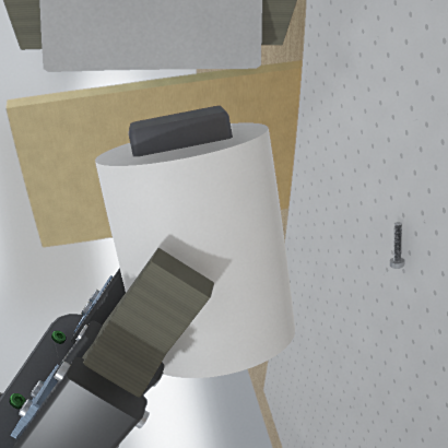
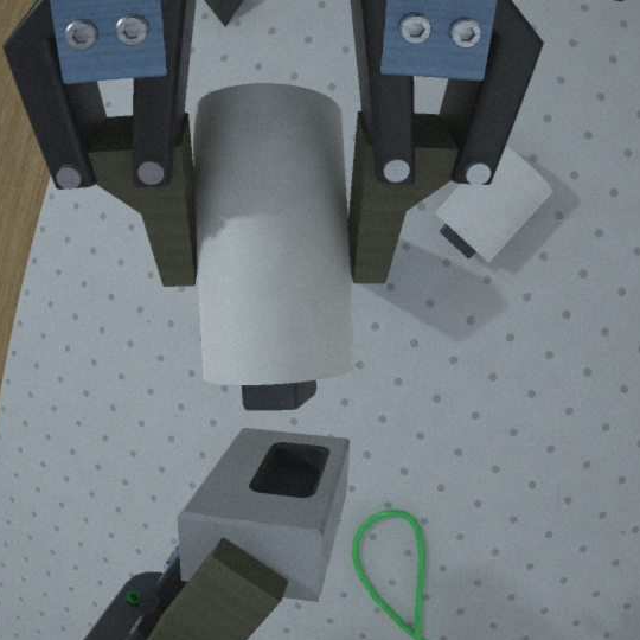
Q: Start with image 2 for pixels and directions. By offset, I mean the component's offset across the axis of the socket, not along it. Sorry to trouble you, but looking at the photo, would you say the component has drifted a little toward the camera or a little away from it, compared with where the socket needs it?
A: away

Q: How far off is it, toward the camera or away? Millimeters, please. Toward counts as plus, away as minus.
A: -3.7 mm

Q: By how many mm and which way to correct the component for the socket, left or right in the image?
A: 2.5 mm right

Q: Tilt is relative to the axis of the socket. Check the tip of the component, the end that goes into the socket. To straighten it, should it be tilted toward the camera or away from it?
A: Away from it

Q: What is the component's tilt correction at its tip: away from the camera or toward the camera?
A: The tip needs 11° away from the camera.

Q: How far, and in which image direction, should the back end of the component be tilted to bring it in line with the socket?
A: 4° to the right
